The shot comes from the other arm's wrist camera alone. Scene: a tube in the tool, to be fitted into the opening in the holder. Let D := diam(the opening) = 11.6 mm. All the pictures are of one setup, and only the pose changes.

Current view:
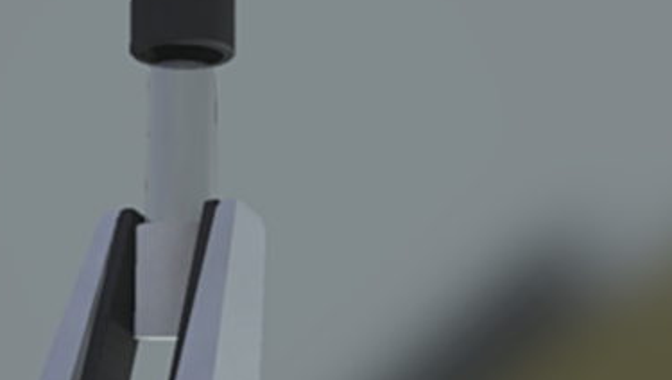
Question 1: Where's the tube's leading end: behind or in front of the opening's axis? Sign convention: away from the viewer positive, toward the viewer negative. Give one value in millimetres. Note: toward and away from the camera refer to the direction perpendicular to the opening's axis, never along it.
0.0
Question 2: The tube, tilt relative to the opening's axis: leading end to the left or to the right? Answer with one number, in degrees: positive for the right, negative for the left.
0
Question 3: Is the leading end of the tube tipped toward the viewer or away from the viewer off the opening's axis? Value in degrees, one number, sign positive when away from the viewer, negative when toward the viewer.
0
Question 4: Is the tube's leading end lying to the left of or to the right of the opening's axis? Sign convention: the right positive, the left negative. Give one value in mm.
0.0
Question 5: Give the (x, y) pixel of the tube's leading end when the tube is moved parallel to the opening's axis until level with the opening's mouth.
(182, 56)

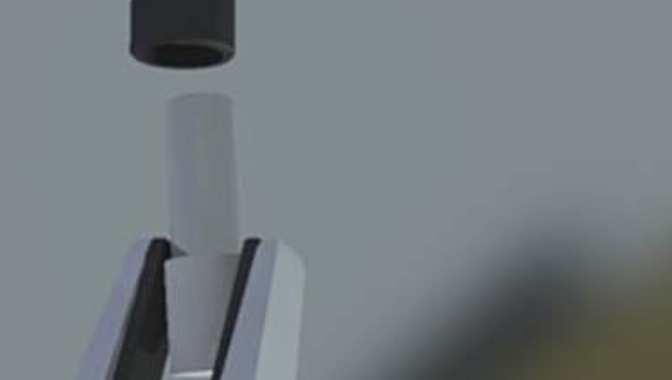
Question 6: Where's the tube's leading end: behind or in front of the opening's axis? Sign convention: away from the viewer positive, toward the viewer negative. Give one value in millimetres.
0.1
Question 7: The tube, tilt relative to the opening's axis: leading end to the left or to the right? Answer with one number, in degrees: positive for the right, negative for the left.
-4
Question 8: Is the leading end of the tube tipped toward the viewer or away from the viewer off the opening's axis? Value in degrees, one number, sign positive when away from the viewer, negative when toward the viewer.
3
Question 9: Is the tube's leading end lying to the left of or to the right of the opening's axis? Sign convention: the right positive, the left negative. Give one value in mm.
2.3
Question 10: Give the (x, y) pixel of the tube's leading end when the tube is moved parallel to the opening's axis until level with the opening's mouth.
(199, 56)

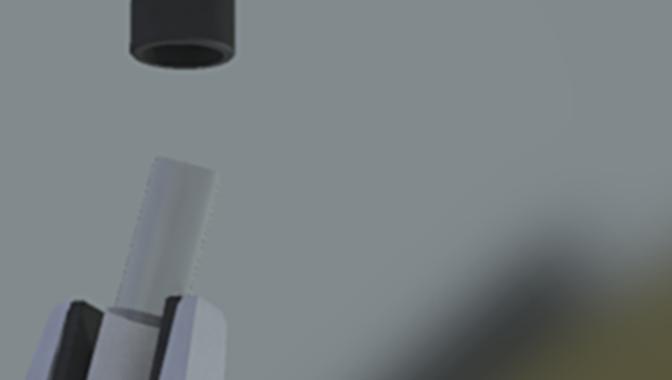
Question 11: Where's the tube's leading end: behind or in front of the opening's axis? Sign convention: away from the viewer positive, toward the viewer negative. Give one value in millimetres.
1.4
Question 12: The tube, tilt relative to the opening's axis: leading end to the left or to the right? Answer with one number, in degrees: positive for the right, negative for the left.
14
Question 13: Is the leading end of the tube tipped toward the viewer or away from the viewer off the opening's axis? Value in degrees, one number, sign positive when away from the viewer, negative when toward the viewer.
-11
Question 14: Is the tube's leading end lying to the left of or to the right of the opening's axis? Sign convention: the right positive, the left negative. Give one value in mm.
1.0
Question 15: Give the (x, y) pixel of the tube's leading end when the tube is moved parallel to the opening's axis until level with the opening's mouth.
(189, 59)

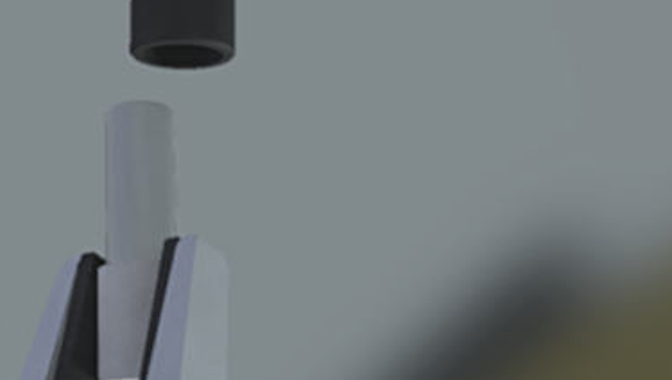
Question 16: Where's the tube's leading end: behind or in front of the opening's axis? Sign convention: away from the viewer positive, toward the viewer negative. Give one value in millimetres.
1.0
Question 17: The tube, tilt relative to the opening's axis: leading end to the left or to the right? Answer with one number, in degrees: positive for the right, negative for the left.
-2
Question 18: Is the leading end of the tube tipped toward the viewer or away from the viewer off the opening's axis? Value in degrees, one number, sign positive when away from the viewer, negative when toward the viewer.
5
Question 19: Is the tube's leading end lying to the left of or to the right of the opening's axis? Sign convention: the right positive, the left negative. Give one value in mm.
-5.8
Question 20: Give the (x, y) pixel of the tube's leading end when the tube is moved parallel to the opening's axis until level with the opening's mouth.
(140, 57)

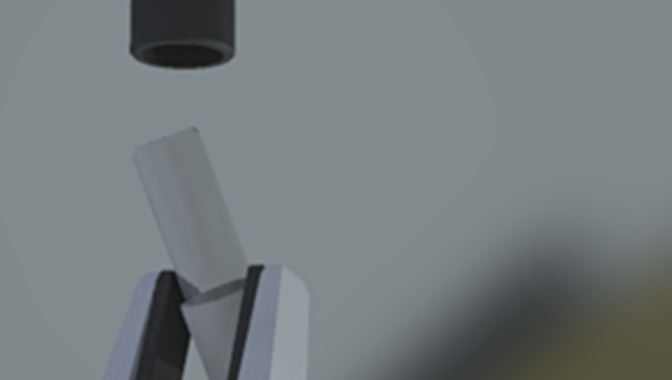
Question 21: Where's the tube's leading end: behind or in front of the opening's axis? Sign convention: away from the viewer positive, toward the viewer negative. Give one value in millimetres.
-3.5
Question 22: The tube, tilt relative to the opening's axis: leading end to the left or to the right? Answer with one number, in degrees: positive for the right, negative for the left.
-21
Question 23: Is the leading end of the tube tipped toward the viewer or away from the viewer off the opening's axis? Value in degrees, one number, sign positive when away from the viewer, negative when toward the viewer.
-12
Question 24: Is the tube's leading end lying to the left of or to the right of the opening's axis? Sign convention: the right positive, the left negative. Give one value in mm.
-2.5
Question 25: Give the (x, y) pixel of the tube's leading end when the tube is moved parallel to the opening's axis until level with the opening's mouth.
(164, 48)

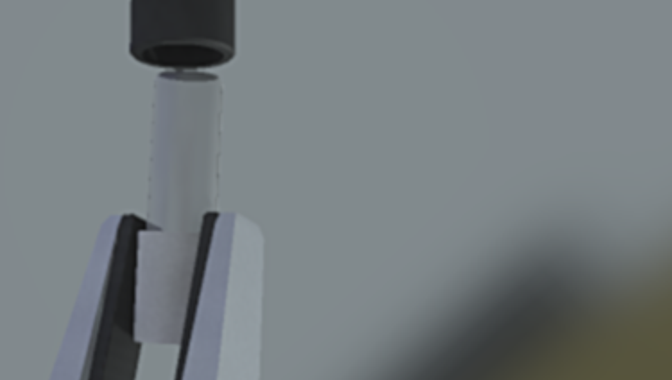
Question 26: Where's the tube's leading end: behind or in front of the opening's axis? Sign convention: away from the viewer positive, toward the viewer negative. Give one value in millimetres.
1.8
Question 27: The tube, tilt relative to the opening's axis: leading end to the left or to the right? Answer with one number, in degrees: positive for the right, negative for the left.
2
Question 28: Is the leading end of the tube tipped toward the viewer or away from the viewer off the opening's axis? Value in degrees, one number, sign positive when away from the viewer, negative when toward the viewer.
-6
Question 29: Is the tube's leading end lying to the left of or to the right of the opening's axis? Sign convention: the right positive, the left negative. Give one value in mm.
0.9
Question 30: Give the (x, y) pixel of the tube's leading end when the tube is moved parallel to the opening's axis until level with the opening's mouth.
(188, 59)

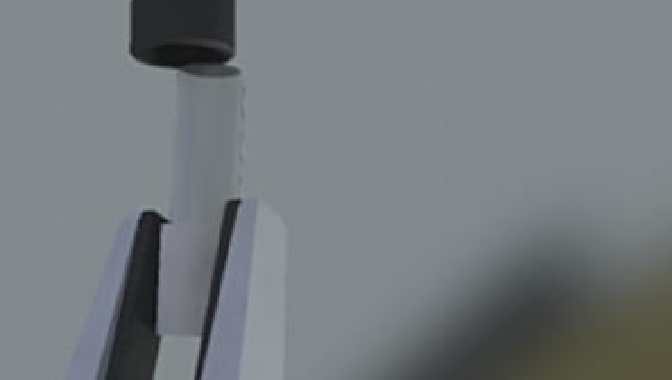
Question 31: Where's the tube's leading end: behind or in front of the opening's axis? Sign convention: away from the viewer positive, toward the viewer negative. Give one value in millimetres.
1.8
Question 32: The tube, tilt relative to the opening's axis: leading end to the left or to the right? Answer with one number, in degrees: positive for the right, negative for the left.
2
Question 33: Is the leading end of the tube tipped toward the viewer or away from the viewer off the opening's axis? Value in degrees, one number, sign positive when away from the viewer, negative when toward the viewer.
-3
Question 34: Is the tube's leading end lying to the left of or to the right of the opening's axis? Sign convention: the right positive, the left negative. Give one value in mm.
4.0
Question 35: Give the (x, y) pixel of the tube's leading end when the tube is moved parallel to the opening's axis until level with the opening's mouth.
(211, 60)

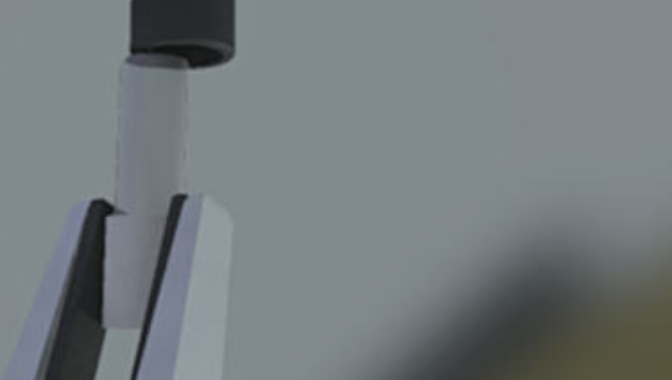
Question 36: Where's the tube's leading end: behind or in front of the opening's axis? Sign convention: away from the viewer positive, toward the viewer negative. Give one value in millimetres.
0.7
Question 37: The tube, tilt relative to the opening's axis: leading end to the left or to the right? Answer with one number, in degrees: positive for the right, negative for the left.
1
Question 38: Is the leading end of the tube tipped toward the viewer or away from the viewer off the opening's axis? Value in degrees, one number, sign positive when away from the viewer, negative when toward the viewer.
-3
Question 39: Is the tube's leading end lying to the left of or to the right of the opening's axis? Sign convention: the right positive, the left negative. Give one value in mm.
-3.8
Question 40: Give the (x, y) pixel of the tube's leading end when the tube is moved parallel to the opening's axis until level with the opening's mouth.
(155, 56)
